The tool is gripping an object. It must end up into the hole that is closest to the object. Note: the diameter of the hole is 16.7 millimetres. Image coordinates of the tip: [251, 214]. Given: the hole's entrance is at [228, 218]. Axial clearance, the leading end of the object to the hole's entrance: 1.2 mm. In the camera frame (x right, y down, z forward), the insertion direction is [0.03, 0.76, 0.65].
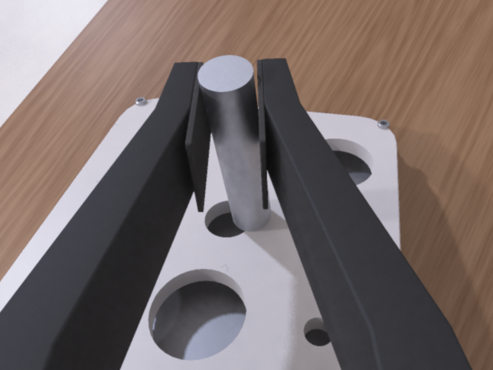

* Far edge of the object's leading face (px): [249, 198]
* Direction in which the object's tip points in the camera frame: [0.07, 0.66, 0.75]
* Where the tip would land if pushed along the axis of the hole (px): [252, 216]
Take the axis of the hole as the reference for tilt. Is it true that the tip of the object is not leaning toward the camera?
Yes
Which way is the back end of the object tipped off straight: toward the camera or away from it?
The back end is tipped toward the camera.
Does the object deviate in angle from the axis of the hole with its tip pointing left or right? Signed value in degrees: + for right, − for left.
4
